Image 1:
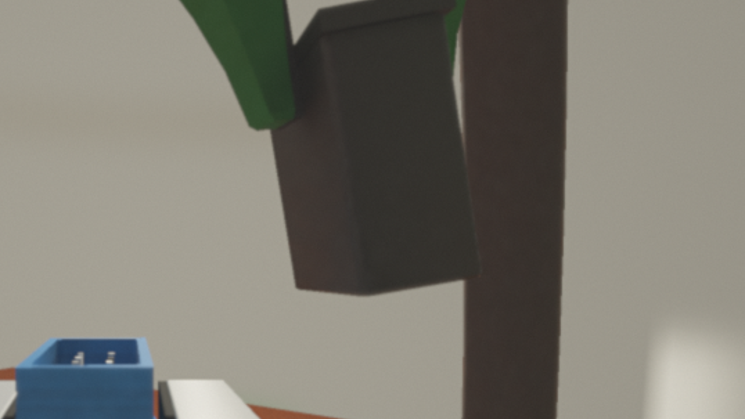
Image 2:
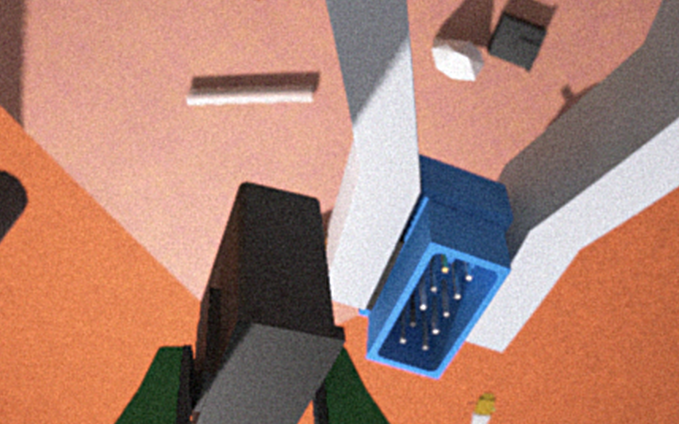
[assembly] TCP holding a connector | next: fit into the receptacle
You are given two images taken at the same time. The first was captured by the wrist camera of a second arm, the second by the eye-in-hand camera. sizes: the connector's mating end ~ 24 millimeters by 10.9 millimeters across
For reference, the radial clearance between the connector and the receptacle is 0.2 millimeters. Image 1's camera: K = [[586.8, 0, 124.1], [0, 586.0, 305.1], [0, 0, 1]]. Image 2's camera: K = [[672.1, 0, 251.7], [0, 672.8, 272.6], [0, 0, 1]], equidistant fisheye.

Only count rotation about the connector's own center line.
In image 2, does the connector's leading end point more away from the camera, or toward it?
Away

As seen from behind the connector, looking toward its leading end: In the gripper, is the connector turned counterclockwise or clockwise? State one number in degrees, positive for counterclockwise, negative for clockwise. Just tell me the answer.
-16

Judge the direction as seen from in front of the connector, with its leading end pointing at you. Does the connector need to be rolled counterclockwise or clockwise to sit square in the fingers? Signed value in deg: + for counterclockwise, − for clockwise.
-16
